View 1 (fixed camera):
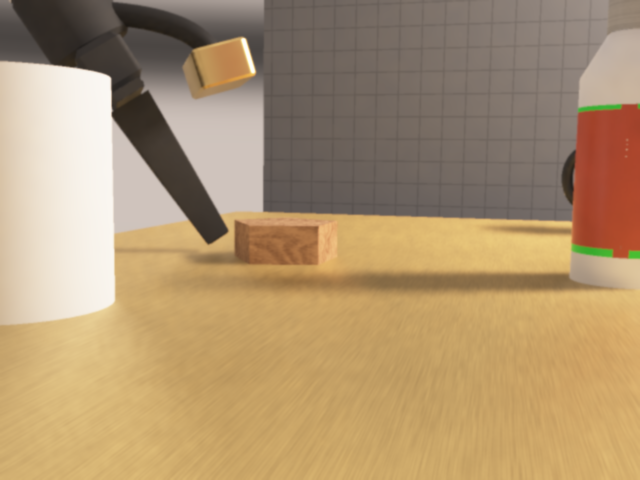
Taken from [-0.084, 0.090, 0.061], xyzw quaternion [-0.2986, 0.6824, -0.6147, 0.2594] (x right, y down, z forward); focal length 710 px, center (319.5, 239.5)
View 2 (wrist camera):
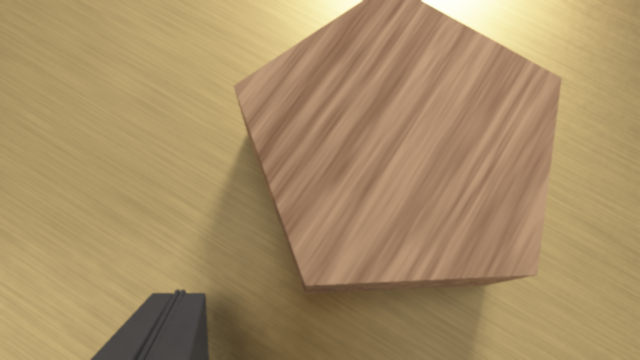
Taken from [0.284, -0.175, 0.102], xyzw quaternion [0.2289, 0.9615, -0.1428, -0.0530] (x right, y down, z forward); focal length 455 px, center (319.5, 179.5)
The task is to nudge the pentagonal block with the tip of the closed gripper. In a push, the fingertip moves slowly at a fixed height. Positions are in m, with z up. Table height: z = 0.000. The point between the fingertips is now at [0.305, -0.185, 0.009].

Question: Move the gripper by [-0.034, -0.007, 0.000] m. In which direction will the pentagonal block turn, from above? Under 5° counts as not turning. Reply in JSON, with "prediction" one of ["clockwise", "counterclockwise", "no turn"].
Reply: {"prediction": "no turn"}
